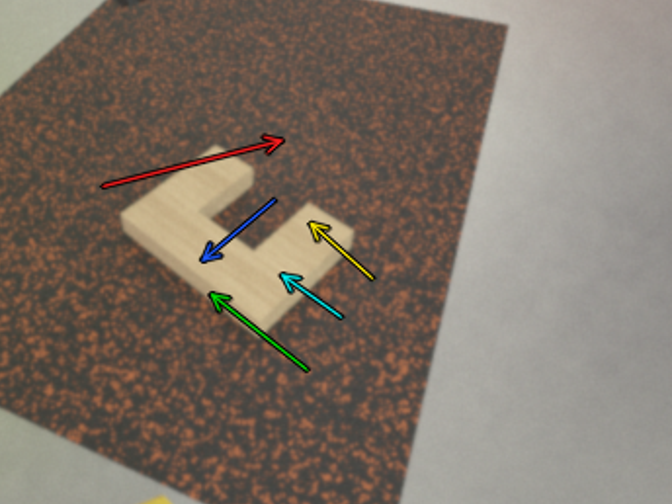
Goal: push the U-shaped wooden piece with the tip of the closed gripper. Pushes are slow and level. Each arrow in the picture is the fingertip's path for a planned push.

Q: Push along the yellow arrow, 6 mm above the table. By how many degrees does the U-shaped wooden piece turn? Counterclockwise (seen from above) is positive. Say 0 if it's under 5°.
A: 18
